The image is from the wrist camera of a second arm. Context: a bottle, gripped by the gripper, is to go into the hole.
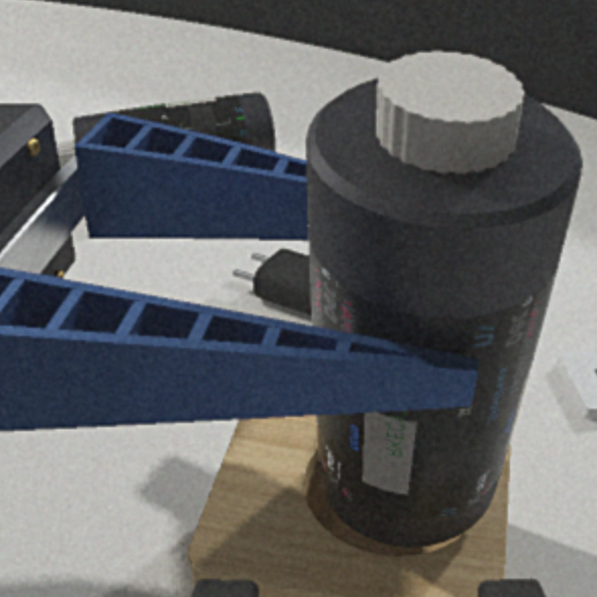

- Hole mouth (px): (393, 483)
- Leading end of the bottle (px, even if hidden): (408, 471)
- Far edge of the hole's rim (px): (401, 422)
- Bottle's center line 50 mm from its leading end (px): (419, 373)
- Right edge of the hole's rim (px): (482, 494)
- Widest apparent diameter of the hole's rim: 179 px
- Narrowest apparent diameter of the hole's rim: 133 px
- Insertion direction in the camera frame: [-0.06, 0.75, 0.66]
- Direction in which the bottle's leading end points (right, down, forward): [-0.03, 0.63, 0.77]
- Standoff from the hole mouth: 6.5 mm
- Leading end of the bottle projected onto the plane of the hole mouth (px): (406, 483)

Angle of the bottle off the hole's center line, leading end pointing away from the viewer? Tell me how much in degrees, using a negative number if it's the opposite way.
9.6

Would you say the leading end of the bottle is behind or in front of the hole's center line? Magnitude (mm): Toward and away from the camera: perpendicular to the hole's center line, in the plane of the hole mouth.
Behind, 0.7 mm

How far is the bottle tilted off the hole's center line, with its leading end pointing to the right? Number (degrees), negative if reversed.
0.5

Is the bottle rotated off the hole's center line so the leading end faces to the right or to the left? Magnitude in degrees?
Right, 0.5°
